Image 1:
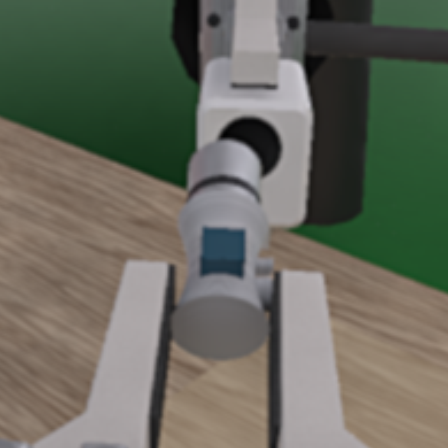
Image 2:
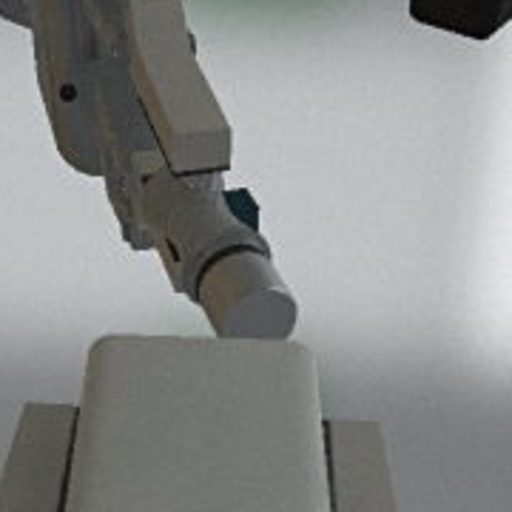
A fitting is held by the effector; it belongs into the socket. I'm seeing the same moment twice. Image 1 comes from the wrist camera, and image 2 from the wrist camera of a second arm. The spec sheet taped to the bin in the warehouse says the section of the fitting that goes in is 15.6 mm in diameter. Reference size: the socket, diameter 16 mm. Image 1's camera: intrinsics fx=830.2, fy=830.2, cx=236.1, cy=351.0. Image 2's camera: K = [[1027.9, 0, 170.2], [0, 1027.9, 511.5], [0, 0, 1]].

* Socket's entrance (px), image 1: (248, 149)
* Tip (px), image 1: (225, 168)
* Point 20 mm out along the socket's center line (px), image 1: (248, 177)
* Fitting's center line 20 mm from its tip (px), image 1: (222, 231)
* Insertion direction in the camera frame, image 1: [0.02, -0.53, 0.85]
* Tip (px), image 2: (259, 324)
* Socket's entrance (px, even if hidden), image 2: (230, 411)
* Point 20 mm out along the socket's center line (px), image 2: (229, 335)
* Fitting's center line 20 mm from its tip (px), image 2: (223, 264)
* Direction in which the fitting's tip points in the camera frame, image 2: [0.29, 0.70, -0.65]
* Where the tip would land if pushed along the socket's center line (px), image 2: (264, 437)
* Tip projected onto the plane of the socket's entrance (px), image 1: (228, 125)

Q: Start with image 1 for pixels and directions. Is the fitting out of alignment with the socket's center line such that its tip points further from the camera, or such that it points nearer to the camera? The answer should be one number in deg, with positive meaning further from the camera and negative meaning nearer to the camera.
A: -19

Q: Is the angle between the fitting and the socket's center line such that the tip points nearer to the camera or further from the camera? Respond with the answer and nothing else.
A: Nearer

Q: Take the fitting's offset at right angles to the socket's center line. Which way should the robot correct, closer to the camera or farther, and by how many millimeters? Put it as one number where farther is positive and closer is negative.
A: +5.8 mm

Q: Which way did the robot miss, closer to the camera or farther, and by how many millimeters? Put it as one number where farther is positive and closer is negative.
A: -5.8 mm

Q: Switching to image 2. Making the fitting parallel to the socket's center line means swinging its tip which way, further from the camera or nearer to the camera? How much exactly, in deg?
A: 2° nearer

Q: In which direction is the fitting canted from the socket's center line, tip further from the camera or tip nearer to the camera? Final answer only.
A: Further
